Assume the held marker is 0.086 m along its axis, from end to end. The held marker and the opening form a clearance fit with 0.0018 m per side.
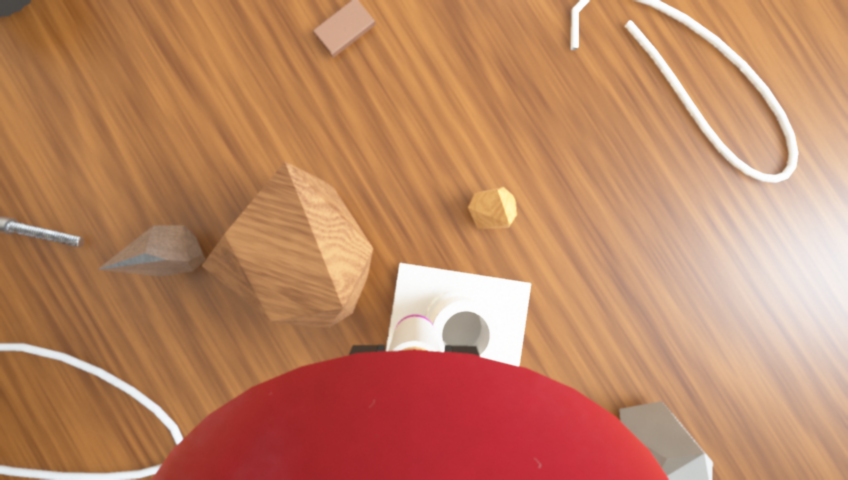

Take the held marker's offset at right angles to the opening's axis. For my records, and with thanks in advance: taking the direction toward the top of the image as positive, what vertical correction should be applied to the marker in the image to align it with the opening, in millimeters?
-1 mm
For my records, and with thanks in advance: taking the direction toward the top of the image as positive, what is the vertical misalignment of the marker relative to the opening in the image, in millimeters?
+1 mm
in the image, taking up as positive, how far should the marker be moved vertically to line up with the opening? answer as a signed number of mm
-1 mm
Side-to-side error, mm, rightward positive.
-20 mm
